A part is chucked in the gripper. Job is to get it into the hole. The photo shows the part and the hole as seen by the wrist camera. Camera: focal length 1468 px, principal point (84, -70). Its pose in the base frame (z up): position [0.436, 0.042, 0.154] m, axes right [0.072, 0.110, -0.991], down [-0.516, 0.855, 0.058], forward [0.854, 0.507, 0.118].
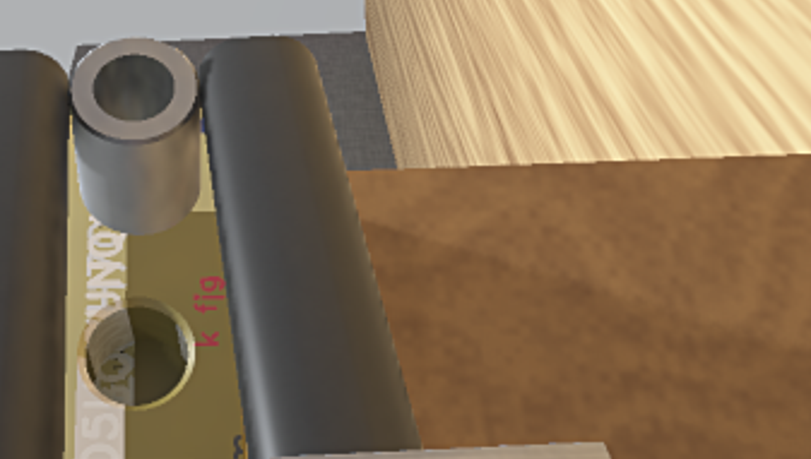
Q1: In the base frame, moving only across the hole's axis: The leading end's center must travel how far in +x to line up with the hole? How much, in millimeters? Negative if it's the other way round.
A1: -1
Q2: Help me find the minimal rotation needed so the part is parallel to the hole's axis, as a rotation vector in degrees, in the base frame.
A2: [-3, 1, -2]
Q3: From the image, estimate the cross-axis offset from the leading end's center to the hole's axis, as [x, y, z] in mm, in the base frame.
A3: [-1.0, 0.4, 4.9]
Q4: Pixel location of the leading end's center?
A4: (140, 181)
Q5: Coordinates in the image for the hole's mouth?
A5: (135, 352)
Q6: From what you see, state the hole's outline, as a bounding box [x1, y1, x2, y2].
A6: [84, 303, 187, 402]
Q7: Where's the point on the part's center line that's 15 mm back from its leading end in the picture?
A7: (134, 104)
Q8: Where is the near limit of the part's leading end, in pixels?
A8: (152, 233)
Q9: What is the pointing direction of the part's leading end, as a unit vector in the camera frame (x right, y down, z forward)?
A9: [0.06, 0.67, 0.74]
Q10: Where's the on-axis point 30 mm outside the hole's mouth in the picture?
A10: (110, 249)
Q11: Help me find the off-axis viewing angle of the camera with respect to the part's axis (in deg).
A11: 32°
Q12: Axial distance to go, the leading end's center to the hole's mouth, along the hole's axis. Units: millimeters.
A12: 44 mm
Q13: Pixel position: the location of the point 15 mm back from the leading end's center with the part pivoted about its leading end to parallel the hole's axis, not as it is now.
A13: (126, 109)
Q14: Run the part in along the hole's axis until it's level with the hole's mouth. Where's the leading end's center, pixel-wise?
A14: (172, 343)
